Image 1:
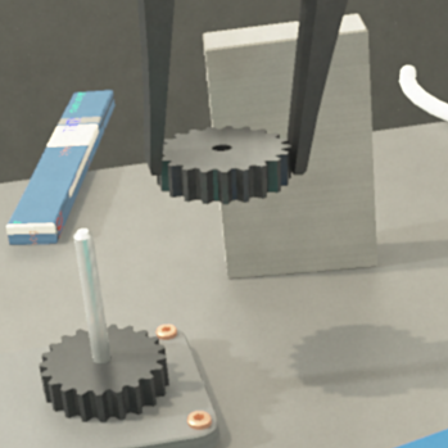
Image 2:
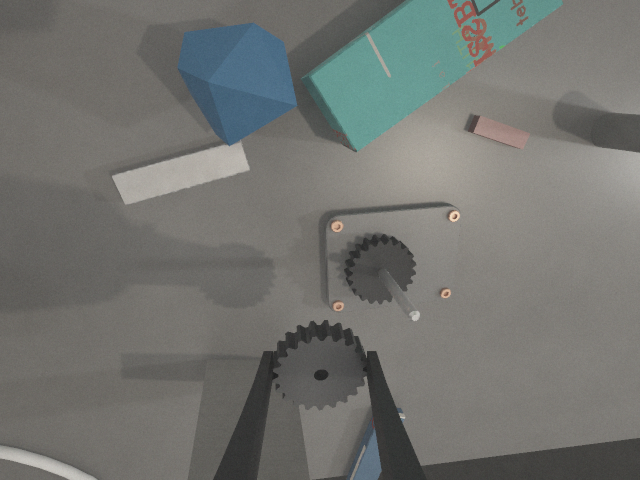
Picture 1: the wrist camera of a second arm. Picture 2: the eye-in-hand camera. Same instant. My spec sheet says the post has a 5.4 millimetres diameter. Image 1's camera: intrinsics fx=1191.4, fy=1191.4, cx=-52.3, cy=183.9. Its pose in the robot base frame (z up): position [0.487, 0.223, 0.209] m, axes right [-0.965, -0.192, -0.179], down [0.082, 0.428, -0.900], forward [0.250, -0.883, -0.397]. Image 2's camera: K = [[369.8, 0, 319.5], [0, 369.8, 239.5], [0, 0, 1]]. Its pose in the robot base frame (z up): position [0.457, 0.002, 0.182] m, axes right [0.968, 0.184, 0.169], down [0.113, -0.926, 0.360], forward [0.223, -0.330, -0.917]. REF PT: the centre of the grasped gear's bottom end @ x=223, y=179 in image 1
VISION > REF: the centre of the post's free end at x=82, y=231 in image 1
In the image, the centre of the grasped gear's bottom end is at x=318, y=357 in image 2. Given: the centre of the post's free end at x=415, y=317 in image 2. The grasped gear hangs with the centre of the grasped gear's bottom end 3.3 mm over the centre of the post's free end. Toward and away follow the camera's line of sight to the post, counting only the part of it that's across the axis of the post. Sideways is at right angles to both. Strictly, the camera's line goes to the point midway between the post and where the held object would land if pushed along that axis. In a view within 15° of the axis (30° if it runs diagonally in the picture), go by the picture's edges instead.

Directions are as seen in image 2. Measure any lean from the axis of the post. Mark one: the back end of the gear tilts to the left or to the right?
left
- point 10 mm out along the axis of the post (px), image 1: x=77, y=199
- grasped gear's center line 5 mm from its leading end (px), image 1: x=222, y=162
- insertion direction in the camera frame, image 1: [0.18, 0.90, 0.40]
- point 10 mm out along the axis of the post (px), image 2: x=425, y=331
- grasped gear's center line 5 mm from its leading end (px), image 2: x=319, y=366
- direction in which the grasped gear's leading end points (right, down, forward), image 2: [-0.11, -0.41, 0.91]
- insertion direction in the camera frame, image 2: [-0.17, -0.36, 0.92]
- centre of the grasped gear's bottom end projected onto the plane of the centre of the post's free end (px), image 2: x=317, y=352
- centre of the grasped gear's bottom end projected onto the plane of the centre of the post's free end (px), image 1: x=224, y=189
